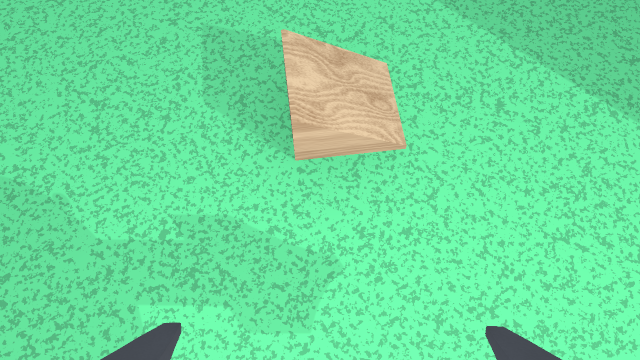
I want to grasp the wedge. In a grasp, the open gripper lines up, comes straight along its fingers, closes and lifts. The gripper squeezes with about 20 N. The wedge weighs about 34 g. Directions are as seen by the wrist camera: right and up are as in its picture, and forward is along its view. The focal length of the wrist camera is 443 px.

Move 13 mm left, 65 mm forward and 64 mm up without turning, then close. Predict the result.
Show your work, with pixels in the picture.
Open fingertips: [197, 148] and [408, 151]
Their height above the table: 7 mm
Way in: clear.
The fingers overlap it by 4 mm from their tips.
They meet a corner or a slope.
That's too steep for friction to hold.
Answer: It slips out as the fingers close.

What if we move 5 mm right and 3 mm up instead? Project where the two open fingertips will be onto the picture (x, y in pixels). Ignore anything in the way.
[196, 318] and [500, 321]

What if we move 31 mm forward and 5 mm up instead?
[205, 290] and [457, 293]

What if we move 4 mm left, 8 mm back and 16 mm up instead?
[160, 284] and [482, 287]
